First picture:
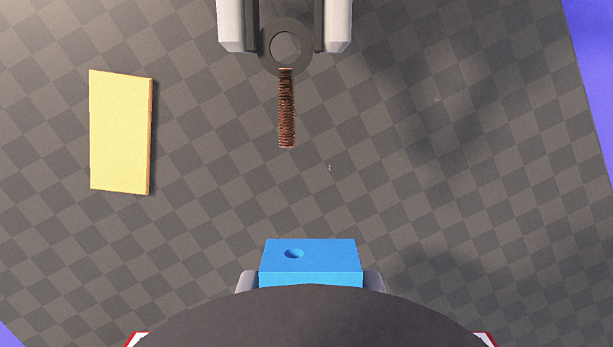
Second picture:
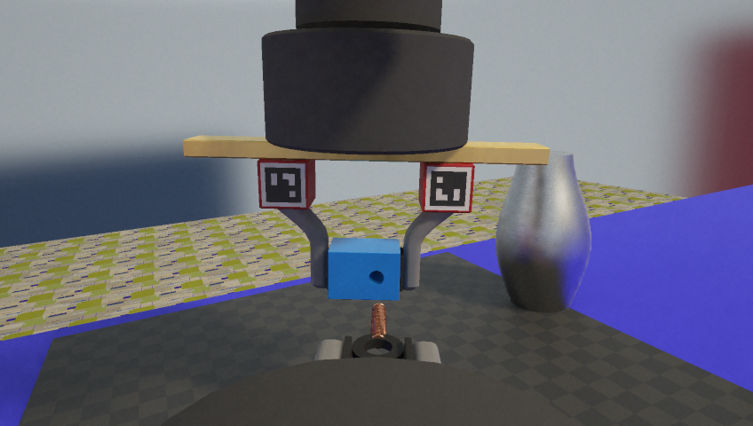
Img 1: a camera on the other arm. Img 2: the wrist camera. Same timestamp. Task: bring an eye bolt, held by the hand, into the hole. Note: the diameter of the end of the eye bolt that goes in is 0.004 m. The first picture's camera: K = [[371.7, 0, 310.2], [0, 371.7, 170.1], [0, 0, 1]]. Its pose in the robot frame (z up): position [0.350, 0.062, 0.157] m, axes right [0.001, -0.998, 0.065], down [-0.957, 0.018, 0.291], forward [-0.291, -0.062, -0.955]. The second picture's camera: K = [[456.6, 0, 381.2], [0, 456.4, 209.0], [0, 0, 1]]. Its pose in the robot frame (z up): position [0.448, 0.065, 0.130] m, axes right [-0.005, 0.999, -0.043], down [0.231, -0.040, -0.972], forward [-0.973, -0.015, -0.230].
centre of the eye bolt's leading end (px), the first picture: [287, 146]
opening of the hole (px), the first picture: [294, 253]
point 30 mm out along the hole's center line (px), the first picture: [292, 139]
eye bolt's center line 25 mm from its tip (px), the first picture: [285, 30]
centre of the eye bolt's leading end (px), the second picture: [378, 309]
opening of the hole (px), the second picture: [376, 277]
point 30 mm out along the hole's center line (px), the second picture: [374, 319]
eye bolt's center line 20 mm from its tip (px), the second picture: [378, 347]
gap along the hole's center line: 28.9 mm
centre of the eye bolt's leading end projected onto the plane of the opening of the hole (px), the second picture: [379, 270]
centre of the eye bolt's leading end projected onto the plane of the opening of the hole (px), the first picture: [289, 258]

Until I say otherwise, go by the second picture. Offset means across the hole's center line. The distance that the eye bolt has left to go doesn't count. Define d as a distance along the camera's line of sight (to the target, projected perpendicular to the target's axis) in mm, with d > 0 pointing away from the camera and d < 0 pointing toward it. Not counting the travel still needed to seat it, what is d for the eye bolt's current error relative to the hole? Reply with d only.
-2.7

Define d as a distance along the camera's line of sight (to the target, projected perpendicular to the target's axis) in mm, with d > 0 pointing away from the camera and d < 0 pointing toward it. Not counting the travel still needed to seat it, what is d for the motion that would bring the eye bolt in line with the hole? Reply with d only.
2.7

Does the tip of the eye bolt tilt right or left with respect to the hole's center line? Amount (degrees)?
0°

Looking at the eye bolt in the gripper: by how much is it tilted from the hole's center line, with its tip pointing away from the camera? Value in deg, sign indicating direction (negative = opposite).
0
